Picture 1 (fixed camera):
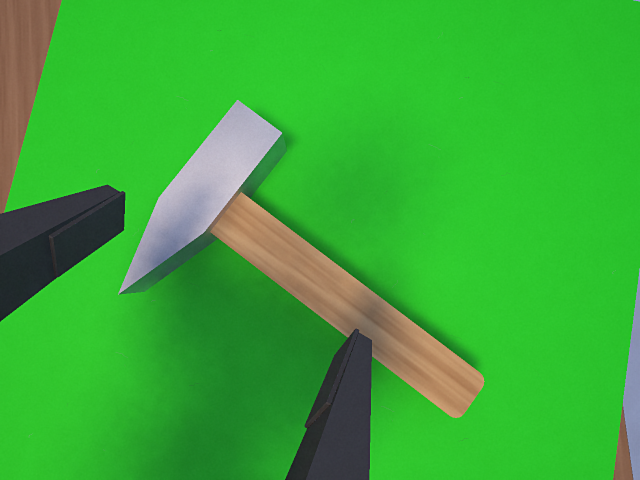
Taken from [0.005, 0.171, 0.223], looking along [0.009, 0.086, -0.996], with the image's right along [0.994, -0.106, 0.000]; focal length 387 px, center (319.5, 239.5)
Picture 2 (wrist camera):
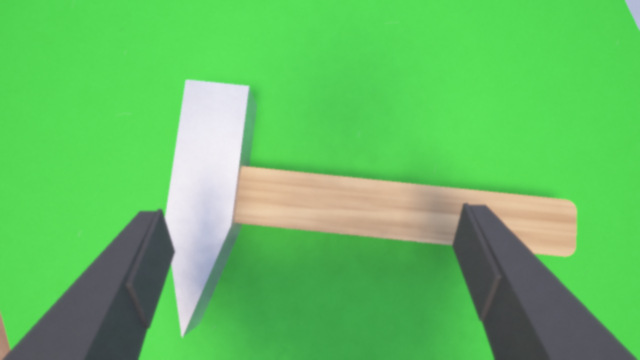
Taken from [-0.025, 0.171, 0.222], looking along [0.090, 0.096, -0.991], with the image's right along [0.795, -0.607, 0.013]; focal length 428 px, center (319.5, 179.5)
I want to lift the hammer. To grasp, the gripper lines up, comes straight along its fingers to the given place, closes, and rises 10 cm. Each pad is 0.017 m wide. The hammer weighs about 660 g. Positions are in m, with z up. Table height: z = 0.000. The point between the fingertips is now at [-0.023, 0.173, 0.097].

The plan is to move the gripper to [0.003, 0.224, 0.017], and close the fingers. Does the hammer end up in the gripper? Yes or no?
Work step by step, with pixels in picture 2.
Open fingertips: [207, 116] and [376, 113]
Their height above the table: 0.017 m
Way in: a finger hits the hammer at [199, 159].
Answer: No
